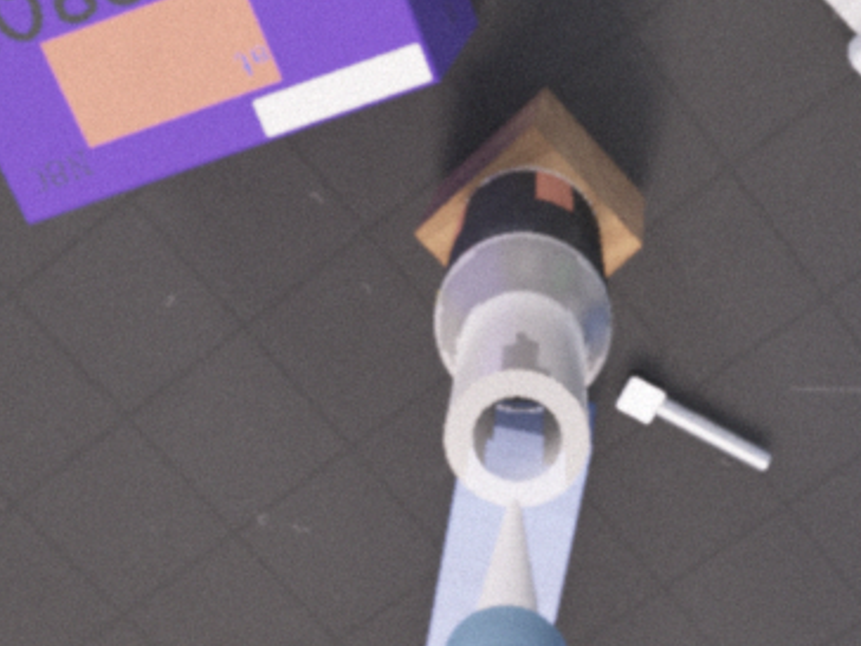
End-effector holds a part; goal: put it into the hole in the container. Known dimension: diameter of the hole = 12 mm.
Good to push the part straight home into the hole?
Yes. It's lined up and straight, so guide it straight in.
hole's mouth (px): (517, 439)
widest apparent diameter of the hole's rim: 91 px
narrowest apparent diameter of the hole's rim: 86 px
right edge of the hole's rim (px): (562, 442)
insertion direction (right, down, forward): [-0.09, -0.38, 0.92]
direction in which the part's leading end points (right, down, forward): [-0.09, -0.38, 0.92]
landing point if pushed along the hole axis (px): (518, 440)
